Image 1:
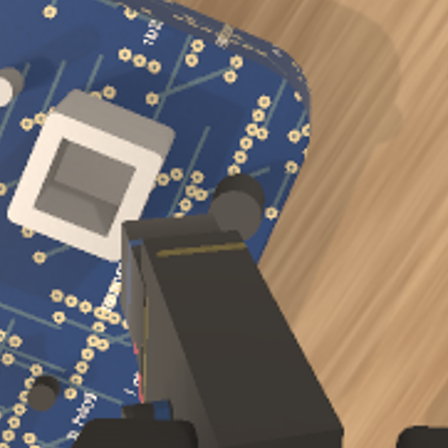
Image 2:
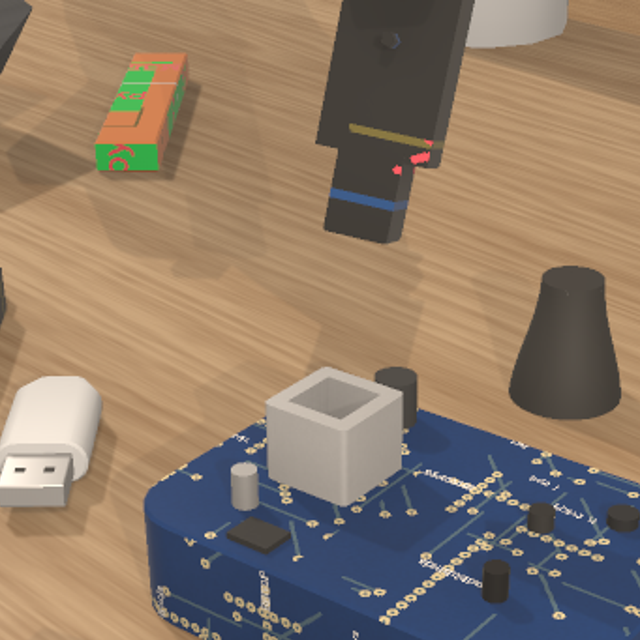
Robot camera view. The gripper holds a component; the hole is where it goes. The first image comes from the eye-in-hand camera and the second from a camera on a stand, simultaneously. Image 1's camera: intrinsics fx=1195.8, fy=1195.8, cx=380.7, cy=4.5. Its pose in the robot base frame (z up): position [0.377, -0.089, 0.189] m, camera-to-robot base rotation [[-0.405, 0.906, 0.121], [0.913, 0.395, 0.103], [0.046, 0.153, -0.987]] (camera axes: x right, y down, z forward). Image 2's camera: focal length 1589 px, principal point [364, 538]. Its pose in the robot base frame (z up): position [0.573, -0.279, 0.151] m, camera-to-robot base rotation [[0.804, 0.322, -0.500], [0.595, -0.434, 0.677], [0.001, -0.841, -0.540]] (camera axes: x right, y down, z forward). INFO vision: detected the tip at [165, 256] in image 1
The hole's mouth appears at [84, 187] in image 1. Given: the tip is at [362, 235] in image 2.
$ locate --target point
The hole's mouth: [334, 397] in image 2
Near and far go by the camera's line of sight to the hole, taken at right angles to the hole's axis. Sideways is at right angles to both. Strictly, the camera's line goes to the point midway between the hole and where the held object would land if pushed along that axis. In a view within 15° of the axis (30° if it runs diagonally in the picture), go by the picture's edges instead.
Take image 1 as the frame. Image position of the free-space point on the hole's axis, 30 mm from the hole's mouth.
[30, 270]

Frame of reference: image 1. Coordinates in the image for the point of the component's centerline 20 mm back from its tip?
[202, 347]

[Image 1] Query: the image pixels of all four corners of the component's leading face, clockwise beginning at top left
[123, 221], [209, 213], [206, 289], [121, 299]

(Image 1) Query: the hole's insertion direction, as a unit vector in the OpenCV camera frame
[-0.05, -0.15, 0.99]

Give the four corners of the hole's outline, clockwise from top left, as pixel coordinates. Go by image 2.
[287, 400], [328, 376], [380, 394], [340, 419]

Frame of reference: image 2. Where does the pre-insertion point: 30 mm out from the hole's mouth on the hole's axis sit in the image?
[332, 220]

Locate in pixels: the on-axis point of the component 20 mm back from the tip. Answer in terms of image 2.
[387, 109]

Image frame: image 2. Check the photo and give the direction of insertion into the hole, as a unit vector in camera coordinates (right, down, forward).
[0.00, 0.84, 0.54]

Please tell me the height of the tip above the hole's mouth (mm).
22.4

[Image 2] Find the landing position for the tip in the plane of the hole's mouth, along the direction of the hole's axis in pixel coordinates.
[361, 361]

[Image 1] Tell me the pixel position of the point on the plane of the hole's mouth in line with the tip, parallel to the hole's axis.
[187, 196]

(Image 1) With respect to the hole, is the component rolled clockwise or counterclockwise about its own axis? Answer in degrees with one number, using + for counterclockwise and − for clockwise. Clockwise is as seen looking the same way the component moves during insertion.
21

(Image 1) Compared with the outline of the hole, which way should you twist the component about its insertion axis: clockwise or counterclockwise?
Twist it clockwise.

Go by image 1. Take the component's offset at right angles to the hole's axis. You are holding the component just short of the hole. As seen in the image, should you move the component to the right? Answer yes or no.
No

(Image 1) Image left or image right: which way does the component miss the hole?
Image right

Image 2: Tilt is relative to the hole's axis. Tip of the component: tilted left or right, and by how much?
Left by 12°

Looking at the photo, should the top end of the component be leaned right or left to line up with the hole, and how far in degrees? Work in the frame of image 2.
Left, 12°
